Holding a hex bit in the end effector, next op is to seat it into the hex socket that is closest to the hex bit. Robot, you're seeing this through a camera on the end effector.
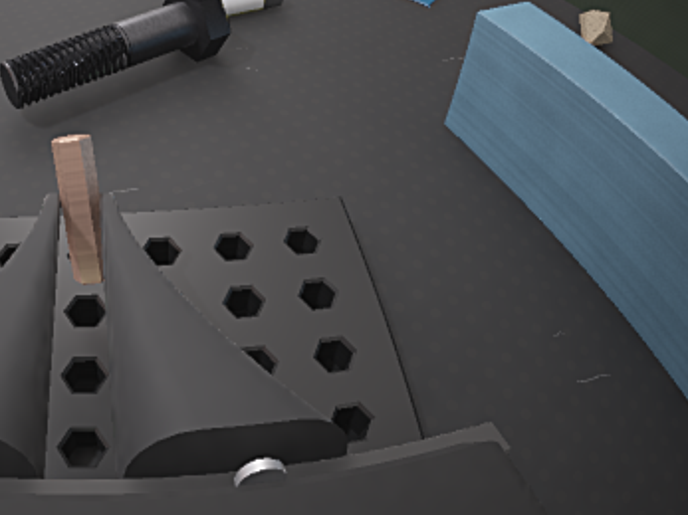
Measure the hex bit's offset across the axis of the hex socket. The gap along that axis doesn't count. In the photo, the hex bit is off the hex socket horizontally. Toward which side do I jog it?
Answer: The left side
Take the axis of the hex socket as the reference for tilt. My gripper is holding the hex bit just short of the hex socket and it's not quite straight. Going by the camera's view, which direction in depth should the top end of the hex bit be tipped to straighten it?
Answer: Toward the camera
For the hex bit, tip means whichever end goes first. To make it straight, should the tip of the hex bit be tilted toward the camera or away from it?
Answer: The tip should be tilted 33.9° away from the camera.
